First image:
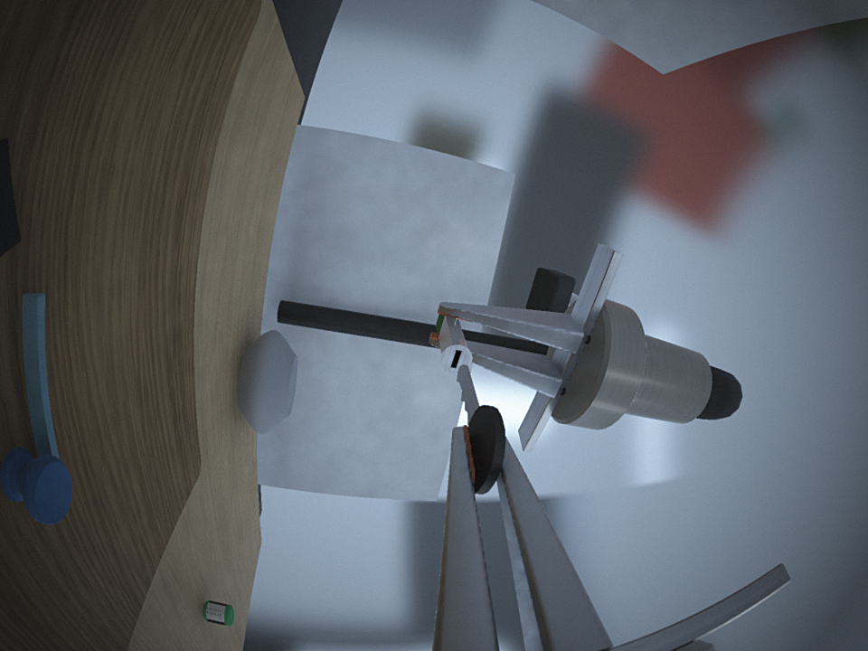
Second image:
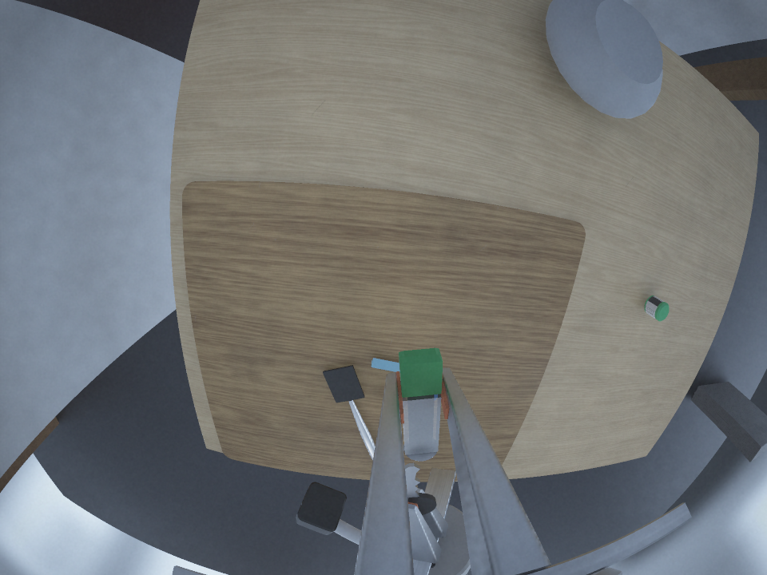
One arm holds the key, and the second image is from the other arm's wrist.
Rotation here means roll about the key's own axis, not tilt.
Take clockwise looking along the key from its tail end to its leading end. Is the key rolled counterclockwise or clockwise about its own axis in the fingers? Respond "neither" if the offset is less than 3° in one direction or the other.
Clockwise
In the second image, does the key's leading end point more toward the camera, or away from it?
Toward
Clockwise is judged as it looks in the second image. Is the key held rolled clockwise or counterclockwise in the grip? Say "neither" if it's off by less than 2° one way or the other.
Counterclockwise
